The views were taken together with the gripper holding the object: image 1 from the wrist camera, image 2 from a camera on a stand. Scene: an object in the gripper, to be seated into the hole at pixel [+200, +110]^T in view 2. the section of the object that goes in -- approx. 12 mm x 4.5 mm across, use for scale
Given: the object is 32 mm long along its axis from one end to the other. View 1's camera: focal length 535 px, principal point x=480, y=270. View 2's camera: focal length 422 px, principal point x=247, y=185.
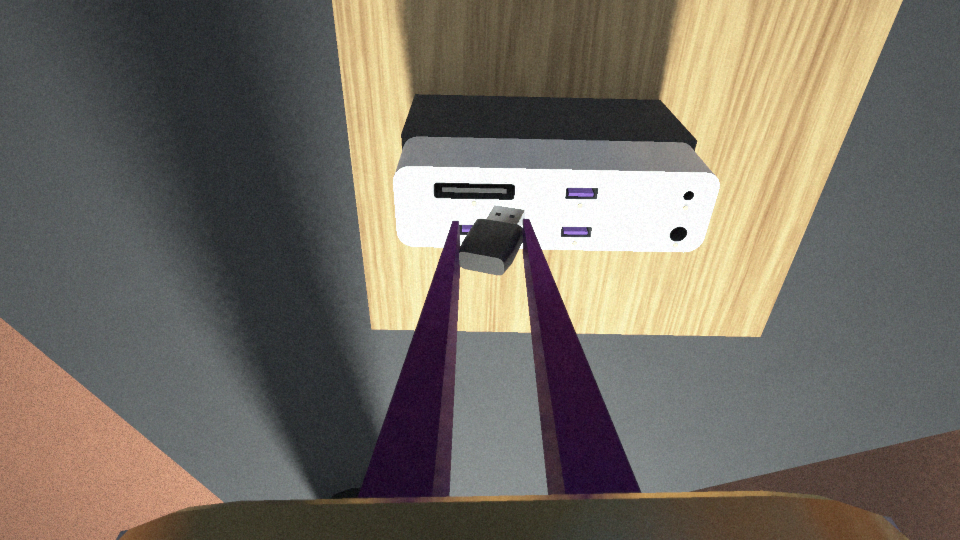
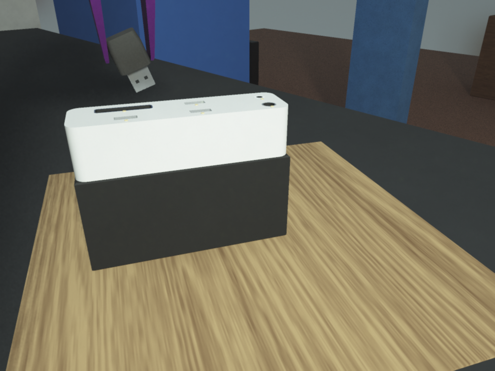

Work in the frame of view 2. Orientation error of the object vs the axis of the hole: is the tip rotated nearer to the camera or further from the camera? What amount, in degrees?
further, 10 degrees
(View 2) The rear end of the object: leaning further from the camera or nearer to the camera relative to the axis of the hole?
nearer
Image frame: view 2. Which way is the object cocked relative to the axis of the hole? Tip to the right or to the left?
right
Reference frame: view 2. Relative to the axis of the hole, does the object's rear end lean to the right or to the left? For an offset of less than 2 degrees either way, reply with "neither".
left
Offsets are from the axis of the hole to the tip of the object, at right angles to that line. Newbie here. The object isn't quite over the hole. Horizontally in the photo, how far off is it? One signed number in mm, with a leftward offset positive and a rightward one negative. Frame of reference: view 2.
+30.1 mm
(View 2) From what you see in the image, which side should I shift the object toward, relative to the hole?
The right
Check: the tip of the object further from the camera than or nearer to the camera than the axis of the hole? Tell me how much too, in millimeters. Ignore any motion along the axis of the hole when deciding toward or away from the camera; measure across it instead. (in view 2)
further, 11.0 mm
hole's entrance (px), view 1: x=576, y=232
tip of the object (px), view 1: x=509, y=212
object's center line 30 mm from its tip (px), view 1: x=482, y=260
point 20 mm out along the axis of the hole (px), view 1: x=583, y=259
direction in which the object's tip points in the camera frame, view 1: [0.34, -0.62, 0.71]
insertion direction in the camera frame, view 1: [0.00, -0.57, 0.82]
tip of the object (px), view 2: x=145, y=87
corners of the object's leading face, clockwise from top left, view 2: x=135, y=90, x=154, y=81, x=155, y=84, x=136, y=93
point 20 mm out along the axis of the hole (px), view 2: x=198, y=75
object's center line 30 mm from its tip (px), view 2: x=120, y=37
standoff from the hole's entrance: 12.1 mm
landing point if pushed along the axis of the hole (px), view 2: x=147, y=107
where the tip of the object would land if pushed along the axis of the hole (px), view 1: x=508, y=197
